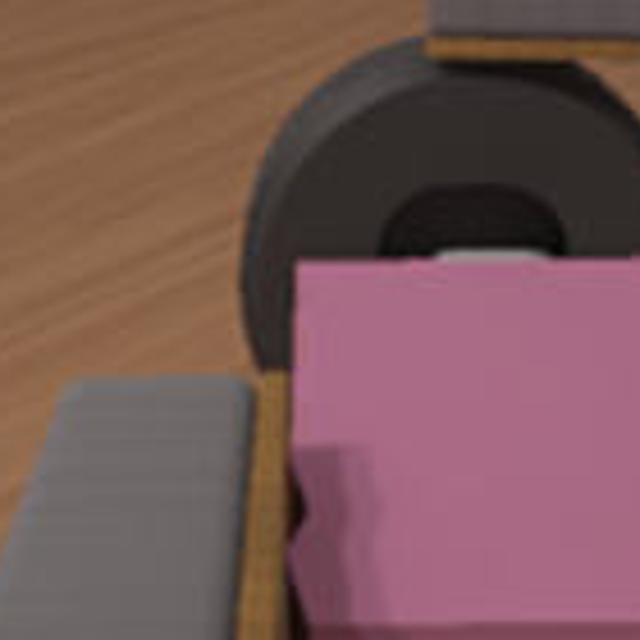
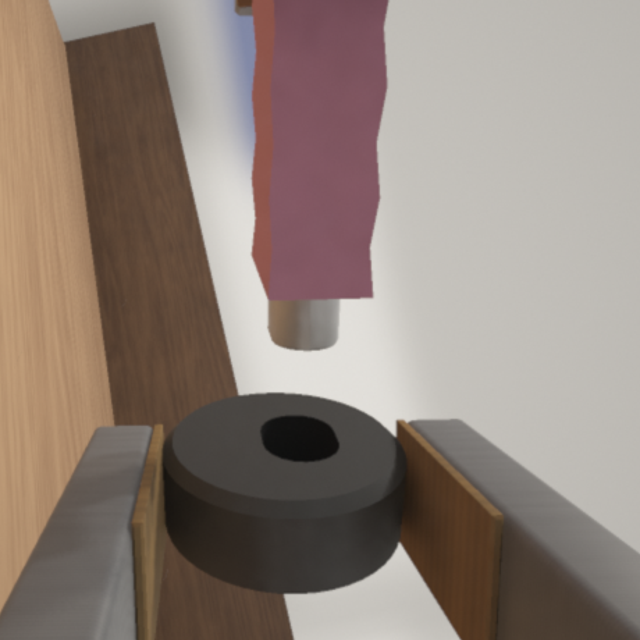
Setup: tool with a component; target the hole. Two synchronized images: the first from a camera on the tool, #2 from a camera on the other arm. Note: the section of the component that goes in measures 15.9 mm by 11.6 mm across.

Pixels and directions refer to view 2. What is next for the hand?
It's lined up and straight, so slide it straight in.
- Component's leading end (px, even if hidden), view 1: (489, 315)
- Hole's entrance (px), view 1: (472, 256)
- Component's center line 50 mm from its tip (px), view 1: (556, 548)
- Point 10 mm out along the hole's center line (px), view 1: (481, 284)
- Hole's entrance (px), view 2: (298, 436)
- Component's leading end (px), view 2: (301, 335)
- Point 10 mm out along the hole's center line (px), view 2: (300, 387)
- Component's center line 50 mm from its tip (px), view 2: (311, 21)
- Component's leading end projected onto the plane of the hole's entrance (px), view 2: (298, 436)
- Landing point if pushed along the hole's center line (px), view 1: (472, 256)
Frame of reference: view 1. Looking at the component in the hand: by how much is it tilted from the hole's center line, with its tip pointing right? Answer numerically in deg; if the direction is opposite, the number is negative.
0.0
